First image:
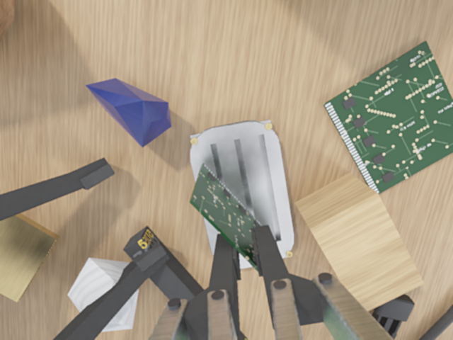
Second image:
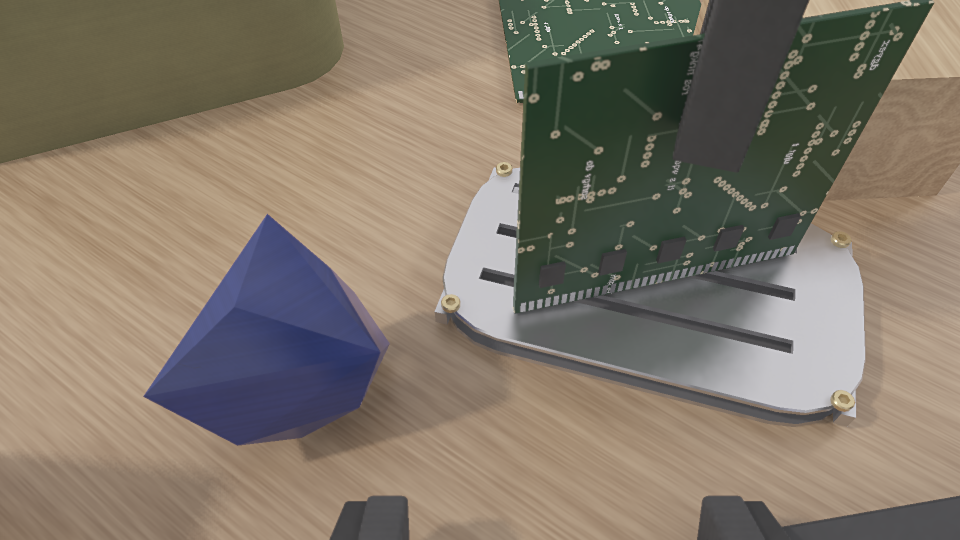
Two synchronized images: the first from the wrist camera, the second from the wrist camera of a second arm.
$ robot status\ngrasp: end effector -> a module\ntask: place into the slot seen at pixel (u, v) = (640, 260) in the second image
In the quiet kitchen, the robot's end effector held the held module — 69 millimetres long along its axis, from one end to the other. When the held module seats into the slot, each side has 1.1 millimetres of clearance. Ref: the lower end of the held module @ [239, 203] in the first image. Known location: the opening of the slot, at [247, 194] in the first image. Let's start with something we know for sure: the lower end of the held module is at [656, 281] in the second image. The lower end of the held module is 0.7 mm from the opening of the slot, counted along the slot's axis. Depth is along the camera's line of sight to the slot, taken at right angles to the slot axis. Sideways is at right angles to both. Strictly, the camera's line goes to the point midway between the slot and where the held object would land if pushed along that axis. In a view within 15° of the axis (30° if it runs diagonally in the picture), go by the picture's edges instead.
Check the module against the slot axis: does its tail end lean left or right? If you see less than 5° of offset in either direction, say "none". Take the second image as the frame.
none

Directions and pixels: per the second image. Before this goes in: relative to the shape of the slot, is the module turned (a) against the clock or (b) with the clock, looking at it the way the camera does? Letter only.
a

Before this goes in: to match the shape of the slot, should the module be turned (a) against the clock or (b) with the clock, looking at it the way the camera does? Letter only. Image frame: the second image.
b

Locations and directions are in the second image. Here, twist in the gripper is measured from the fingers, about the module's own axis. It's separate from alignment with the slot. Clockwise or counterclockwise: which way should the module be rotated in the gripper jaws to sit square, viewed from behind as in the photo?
Clockwise

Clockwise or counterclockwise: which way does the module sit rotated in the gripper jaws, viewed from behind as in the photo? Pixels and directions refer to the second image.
Counterclockwise

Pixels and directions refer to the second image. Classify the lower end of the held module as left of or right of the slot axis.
right

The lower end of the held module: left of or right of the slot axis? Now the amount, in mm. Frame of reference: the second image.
5 mm right

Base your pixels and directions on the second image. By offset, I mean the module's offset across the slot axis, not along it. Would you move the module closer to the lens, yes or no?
No

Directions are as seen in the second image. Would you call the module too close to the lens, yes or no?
Yes

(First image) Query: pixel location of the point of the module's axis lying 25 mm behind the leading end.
[241, 218]

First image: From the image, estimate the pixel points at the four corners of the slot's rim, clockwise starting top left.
[233, 139], [239, 138], [259, 244], [254, 245]

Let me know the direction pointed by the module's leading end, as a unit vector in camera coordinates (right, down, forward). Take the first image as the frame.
[0.00, -0.25, 0.97]

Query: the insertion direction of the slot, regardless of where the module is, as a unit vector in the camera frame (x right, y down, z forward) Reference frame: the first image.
[0.00, -0.25, 0.97]

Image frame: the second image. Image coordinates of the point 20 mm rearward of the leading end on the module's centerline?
[674, 226]

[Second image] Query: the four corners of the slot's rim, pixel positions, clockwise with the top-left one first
[499, 222], [795, 288], [795, 301], [495, 233]

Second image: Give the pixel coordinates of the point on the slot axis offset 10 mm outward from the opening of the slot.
[648, 234]

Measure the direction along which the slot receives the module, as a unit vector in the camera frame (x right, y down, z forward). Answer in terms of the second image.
[0.01, 0.61, 0.80]

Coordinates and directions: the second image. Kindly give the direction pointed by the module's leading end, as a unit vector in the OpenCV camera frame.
[0.01, 0.61, 0.80]

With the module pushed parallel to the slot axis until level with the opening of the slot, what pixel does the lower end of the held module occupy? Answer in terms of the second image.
[656, 282]

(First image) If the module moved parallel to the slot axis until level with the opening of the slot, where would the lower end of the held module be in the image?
[239, 202]

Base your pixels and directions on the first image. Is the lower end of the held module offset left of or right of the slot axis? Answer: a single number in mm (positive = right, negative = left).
-6
